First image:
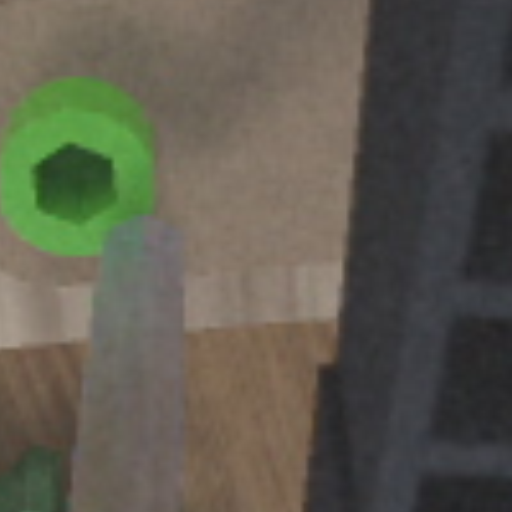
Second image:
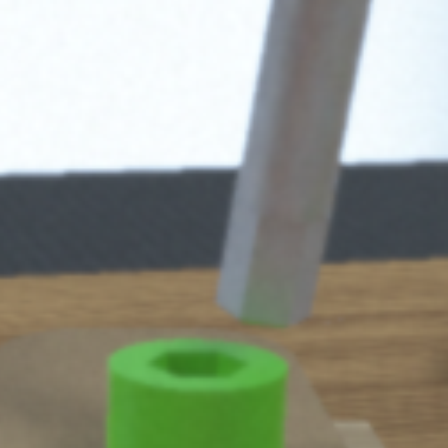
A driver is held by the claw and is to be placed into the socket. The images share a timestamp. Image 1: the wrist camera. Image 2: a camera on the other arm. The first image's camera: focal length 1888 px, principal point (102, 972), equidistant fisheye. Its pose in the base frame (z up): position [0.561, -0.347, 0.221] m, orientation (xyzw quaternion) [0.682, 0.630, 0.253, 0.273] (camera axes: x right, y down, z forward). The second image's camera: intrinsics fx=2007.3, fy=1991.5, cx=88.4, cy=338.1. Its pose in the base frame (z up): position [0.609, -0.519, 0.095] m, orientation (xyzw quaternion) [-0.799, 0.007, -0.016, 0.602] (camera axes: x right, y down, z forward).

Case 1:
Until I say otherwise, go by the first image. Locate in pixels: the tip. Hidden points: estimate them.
(143, 247)
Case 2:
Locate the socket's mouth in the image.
(74, 184)
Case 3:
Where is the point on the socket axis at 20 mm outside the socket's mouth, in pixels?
(71, 260)
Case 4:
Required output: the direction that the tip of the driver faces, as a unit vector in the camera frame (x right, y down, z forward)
[0.06, -0.78, 0.62]
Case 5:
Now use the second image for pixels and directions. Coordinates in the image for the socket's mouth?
(197, 363)
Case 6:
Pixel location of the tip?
(261, 314)
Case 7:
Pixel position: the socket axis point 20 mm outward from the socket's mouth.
(205, 134)
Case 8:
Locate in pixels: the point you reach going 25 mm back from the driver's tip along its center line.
(314, 38)
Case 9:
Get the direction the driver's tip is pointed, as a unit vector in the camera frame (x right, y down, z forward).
[-0.15, 0.93, 0.33]
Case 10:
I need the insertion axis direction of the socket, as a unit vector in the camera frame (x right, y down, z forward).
[-0.02, 0.96, 0.28]
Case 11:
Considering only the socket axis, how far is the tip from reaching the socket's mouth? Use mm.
2.8 mm
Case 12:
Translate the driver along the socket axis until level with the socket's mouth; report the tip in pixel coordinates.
(260, 344)
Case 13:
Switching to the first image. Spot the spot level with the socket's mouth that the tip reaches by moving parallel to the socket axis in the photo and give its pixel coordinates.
(142, 237)
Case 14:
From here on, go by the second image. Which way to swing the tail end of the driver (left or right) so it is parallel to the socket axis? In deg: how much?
left, 7.8 degrees
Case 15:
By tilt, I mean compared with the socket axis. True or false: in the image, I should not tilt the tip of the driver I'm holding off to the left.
True
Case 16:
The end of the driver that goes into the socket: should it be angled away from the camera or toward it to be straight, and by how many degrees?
Toward the camera, 3.0°
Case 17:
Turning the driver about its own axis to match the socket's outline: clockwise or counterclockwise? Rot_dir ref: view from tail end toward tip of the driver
counterclockwise
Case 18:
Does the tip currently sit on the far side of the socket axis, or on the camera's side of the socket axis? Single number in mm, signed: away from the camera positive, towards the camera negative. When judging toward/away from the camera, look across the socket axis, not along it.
6.7
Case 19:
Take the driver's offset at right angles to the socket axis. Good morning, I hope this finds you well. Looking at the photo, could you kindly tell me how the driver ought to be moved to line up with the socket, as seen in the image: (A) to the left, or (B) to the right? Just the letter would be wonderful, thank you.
A
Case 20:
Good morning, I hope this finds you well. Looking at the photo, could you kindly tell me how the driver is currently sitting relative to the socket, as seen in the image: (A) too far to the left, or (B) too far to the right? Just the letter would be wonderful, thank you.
B
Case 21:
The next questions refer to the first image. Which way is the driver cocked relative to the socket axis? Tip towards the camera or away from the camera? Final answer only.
towards
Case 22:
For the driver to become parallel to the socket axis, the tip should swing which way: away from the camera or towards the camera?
away
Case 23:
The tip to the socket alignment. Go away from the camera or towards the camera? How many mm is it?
towards, 5.6 mm
